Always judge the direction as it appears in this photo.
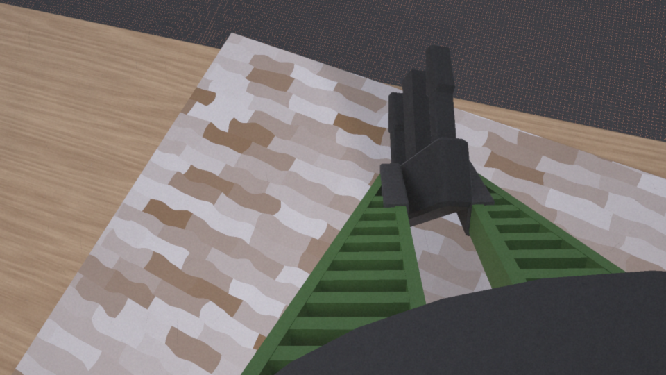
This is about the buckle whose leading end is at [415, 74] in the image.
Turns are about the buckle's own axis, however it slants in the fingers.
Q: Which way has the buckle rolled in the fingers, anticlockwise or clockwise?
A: Clockwise

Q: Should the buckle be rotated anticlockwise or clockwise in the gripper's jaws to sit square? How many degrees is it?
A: Anticlockwise, 18.5°
